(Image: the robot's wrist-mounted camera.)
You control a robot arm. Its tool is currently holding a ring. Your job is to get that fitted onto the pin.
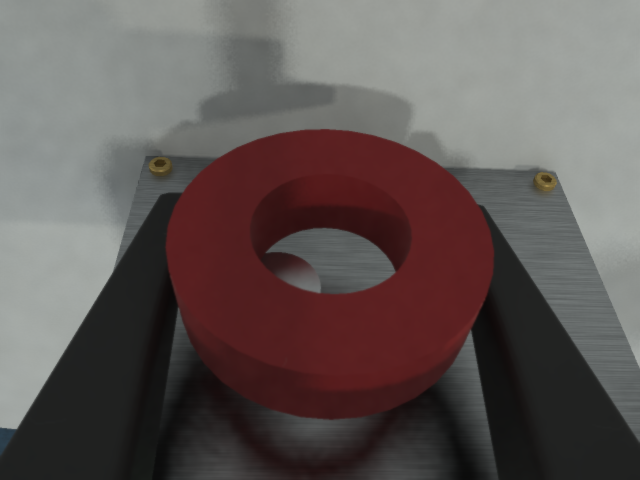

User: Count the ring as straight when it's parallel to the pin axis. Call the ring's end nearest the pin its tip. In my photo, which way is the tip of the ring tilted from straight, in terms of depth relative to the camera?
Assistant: Toward the camera

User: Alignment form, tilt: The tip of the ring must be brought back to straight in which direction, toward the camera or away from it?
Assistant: The tip must be brought back 2° away from the camera.

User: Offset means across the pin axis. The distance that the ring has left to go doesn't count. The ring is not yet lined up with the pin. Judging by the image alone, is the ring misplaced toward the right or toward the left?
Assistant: Toward the right

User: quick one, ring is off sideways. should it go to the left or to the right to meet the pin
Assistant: to the left

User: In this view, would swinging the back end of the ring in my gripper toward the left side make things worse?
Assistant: Yes

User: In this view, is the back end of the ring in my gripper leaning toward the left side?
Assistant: Yes

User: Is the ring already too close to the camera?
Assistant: No
